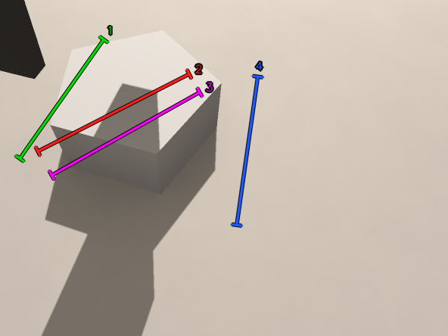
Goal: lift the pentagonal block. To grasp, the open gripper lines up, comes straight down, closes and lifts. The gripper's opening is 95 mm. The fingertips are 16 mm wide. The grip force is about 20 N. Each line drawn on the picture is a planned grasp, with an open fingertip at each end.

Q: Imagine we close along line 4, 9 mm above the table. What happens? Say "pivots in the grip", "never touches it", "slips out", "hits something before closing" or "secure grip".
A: never touches it
